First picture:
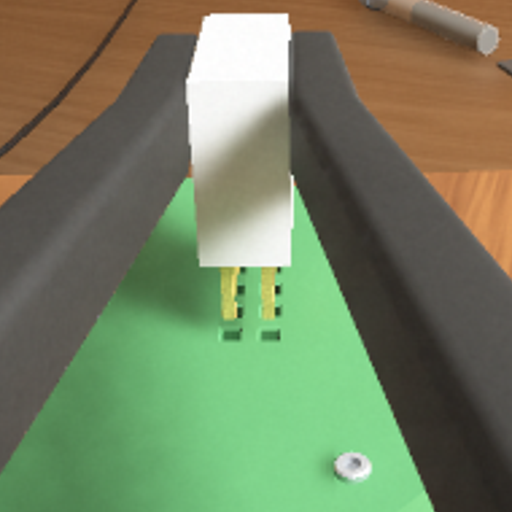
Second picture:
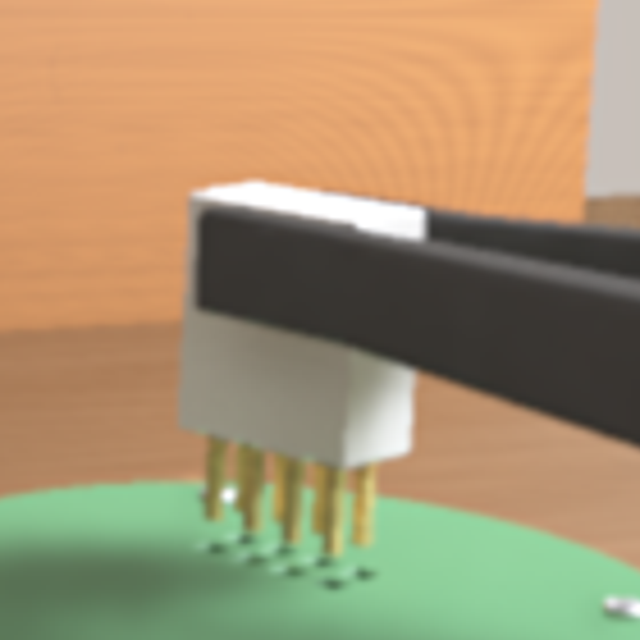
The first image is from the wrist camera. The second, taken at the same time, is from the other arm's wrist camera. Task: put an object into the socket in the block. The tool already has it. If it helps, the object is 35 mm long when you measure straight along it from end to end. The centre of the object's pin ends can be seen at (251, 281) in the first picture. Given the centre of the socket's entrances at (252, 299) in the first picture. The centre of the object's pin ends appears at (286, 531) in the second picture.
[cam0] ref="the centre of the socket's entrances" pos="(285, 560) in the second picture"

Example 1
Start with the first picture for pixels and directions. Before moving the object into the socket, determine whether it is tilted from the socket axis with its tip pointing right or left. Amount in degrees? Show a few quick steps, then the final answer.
Tip at (251, 281)
30 mm back along its center line: (243, 80)
If it were straight, that would be at (243, 80)
The difference has a component of 0.0 px right
At about 8.22 px/mm, that's 0.0 / 8.22 = 0.0 mm
Its back end leans asin(0.0 / 30) = 0° that way
=> 0°
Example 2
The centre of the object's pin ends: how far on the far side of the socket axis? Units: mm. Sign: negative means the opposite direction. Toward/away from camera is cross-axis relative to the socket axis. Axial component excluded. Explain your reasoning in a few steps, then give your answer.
The first picture: tip at (251, 281), socket at (252, 299)
The second picture: tip at (286, 531), socket at (285, 560)
Let g be the gap along the axis, d the offset away from the first picture's camera, and s the offset to the right in the first picture
s ≈ 0.0 mm
In the first picture it looks 2.5 mm out along the axis: 0.8 g + 0.6 d = 2.5
In the second picture it looks -0.1 mm across the axis (right is positive): -0.84 d + 0.54 s = -0.1
Solving: g = 3.0 mm, d = 0.1 mm
=> 0.1
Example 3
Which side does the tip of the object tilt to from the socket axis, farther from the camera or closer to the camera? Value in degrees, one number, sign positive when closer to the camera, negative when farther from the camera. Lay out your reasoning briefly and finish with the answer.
Tip at (251, 281)
30 mm back along its center line: (243, 80)
If it were straight, that would be at (243, 80)
The difference has a component of 0.1 px farther from the camera
At about 3.25 px/mm, that's 0.1 / 3.25 = 0.0 mm
Its back end leans asin(0.0 / 30) = 0° that way
=> 0
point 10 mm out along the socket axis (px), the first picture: (249, 239)
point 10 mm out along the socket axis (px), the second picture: (290, 467)
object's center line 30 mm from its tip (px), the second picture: (301, 248)
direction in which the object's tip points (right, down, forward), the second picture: [-0.03, 0.99, 0.13]
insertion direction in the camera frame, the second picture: [-0.03, 0.99, 0.14]
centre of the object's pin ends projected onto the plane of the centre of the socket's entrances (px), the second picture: (284, 560)
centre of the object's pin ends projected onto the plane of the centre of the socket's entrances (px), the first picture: (252, 299)
